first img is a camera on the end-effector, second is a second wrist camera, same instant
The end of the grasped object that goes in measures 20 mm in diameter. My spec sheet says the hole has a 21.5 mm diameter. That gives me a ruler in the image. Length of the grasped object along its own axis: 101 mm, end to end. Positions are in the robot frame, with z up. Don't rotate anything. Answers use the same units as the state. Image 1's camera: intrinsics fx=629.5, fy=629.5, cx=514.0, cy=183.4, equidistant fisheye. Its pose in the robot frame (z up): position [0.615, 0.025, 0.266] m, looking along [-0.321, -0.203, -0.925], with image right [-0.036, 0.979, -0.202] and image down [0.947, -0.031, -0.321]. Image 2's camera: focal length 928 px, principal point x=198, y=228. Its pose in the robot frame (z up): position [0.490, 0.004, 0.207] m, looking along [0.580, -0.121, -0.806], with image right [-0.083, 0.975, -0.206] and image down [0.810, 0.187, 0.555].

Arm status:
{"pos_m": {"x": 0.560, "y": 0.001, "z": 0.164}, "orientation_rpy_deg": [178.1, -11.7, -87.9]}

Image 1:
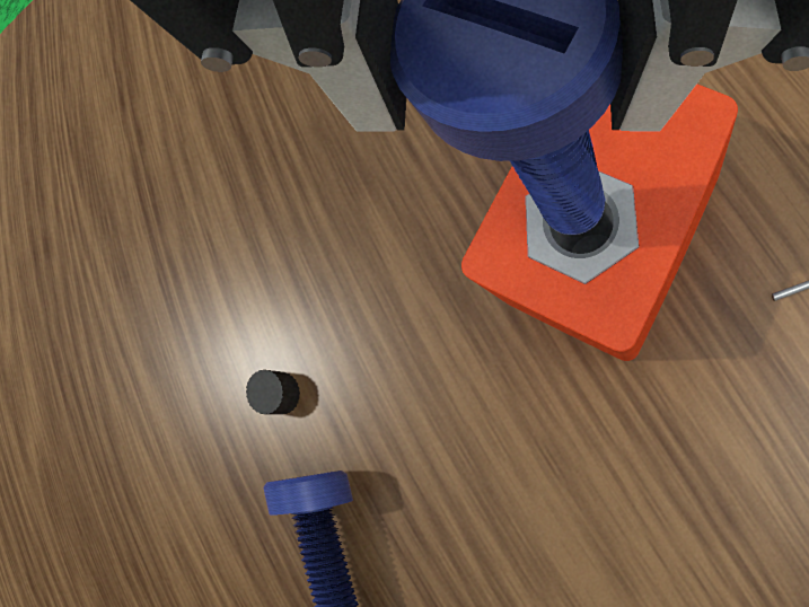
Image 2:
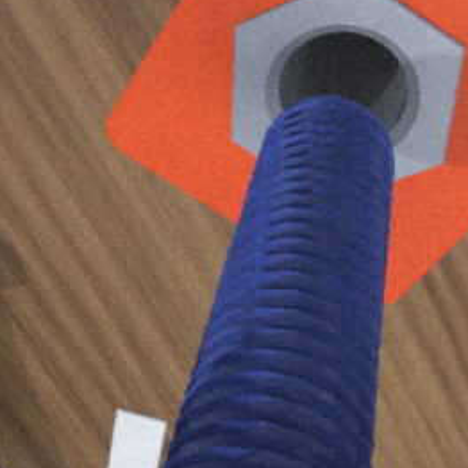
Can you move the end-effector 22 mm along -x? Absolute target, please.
{"x": 0.538, "y": 0.001, "z": 0.164}
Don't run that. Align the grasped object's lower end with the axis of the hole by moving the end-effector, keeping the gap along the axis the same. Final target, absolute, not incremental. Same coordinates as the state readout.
{"x": 0.560, "y": 0.001, "z": 0.164}
